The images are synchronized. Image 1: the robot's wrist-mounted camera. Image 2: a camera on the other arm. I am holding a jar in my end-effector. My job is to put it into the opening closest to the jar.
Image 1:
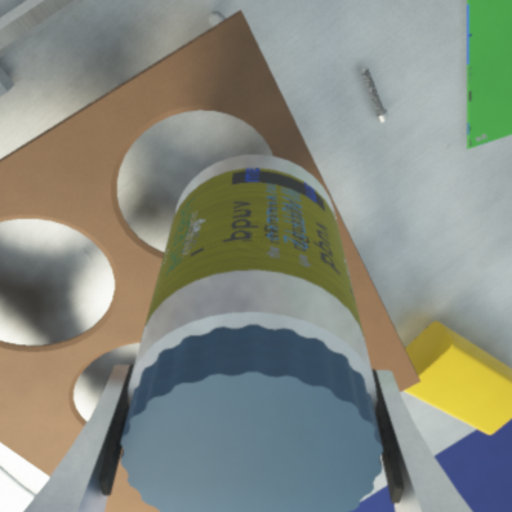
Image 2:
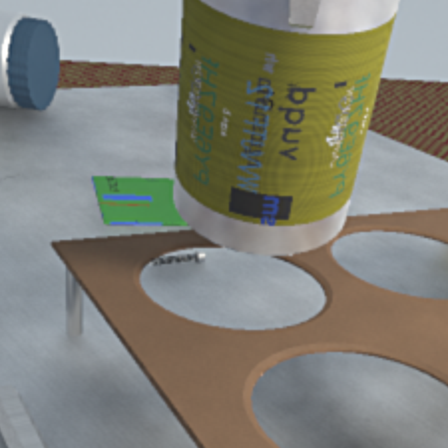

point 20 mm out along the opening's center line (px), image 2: (242, 216)
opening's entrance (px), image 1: (200, 190)
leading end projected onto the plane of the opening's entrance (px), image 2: (252, 262)
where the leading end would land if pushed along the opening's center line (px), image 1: (242, 201)
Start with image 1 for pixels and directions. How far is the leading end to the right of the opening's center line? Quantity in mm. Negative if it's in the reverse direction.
12
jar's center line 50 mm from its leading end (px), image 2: (284, 38)
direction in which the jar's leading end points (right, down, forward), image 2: [-0.12, 0.68, 0.73]
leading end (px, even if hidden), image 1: (254, 226)
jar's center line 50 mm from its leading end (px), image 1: (252, 327)
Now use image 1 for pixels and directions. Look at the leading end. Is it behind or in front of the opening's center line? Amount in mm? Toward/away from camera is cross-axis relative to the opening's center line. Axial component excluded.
behind, 10 mm
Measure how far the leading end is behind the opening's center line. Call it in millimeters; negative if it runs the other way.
10
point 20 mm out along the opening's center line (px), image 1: (210, 219)
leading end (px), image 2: (259, 206)
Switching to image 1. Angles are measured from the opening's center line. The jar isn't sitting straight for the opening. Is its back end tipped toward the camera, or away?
Toward
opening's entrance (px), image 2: (234, 280)
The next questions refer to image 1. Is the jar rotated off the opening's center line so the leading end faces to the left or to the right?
right
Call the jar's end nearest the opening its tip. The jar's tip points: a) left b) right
b
